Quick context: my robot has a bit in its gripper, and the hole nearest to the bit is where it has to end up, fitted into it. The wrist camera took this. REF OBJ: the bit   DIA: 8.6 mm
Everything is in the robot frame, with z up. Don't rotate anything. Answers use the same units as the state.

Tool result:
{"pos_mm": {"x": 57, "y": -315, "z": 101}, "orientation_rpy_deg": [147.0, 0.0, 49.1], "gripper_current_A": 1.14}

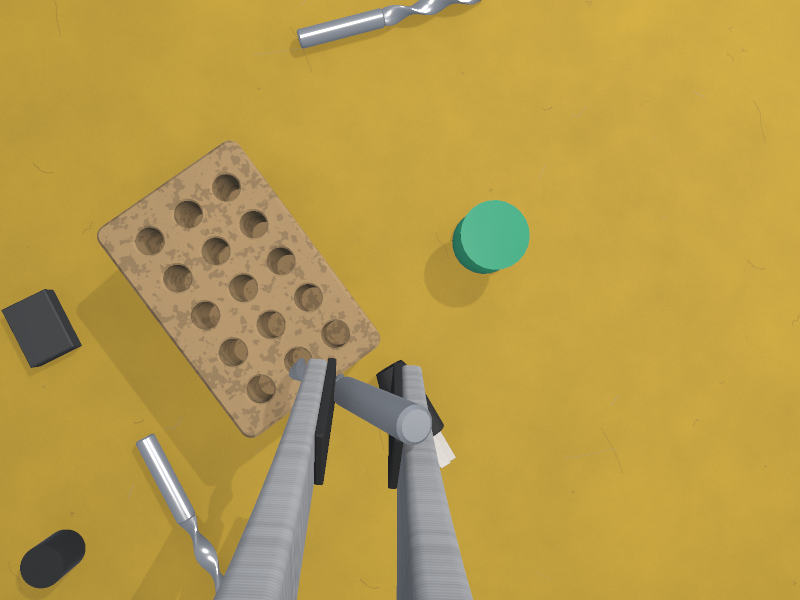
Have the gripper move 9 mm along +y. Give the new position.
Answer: {"x": 57, "y": -306, "z": 101}
